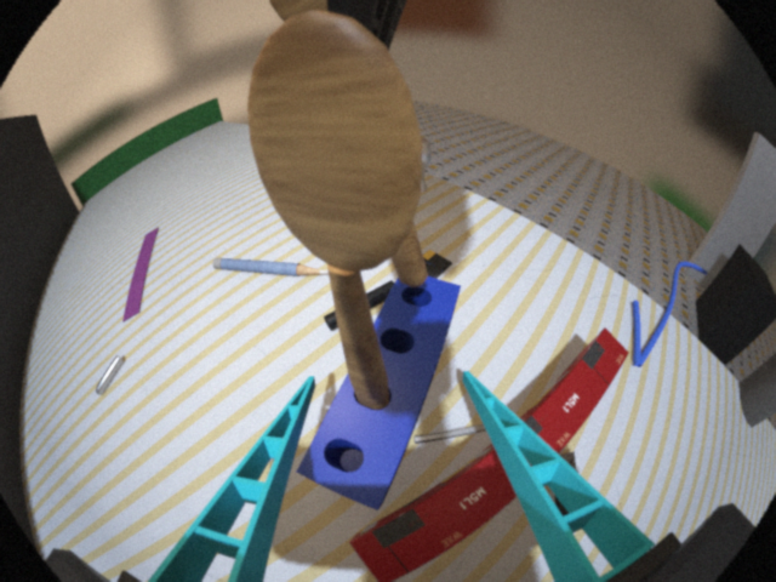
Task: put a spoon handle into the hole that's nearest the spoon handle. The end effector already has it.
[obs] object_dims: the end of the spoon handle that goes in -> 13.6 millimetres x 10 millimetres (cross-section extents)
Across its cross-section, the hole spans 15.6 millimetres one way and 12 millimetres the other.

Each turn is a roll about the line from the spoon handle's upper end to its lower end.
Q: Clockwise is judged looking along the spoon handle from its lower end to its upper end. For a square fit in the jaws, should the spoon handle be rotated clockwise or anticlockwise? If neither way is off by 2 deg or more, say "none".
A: clockwise
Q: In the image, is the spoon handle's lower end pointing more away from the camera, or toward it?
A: away
